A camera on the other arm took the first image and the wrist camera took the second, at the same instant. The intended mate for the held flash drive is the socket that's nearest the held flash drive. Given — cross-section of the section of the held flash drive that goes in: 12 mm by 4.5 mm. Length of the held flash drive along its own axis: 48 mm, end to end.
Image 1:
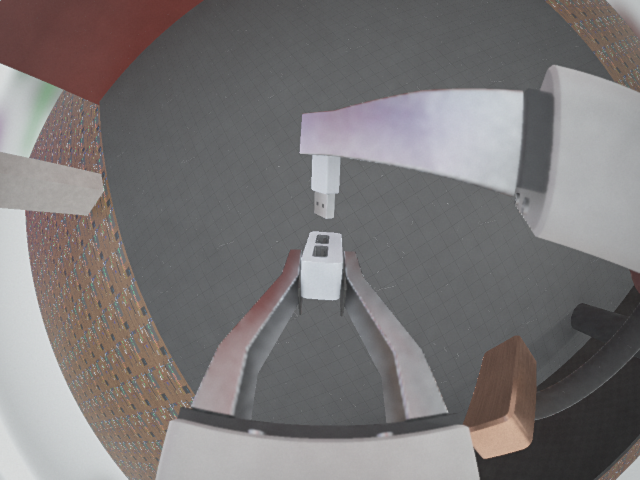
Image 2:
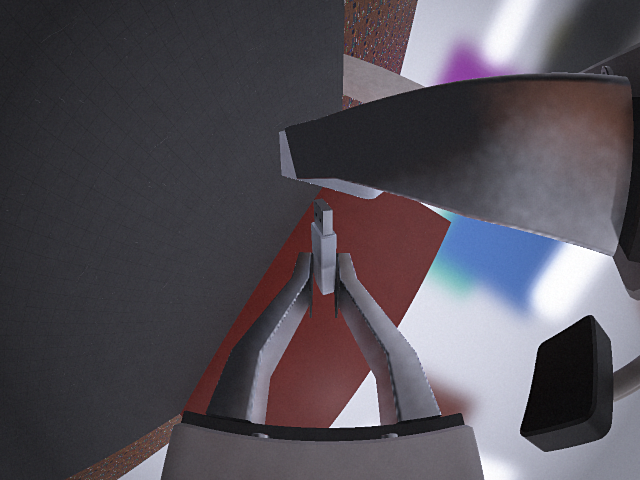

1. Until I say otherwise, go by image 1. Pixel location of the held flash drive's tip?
[323, 215]
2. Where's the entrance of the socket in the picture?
[322, 239]
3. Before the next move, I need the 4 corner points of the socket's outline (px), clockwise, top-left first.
[318, 235], [328, 235], [327, 243], [316, 243]
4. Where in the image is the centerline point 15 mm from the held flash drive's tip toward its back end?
[324, 185]
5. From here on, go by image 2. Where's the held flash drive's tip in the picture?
[322, 204]
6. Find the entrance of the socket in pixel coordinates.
[317, 173]
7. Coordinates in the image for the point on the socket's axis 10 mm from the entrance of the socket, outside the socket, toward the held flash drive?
[317, 195]
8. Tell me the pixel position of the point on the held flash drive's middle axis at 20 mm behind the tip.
[323, 242]
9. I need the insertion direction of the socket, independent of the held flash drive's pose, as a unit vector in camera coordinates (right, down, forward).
[0.01, -0.82, -0.57]
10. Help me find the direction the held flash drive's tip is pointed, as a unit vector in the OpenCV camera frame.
[-0.02, -0.82, -0.58]
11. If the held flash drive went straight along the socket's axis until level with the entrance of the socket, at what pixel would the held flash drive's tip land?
[322, 175]
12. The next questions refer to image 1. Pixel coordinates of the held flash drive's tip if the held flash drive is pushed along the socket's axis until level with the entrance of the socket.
[322, 240]
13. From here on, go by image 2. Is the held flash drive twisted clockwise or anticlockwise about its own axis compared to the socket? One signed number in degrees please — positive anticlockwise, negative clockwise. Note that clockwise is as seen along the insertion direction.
33.6
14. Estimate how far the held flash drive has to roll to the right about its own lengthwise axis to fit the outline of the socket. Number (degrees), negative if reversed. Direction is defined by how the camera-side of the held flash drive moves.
33.6
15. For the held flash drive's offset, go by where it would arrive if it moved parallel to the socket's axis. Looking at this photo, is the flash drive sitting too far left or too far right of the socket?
It's sitting too far right.
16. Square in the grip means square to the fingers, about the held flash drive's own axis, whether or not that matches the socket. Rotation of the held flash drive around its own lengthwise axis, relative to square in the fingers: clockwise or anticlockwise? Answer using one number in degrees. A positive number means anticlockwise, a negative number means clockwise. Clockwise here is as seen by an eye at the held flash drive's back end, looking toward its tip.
-20.5
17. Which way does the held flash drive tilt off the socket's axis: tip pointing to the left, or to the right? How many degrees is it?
1.4° left
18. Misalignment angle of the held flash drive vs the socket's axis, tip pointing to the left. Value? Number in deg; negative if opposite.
1.4
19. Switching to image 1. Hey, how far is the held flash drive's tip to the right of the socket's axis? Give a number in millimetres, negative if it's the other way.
-0.1
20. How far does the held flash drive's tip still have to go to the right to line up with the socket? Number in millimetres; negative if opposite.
0.1
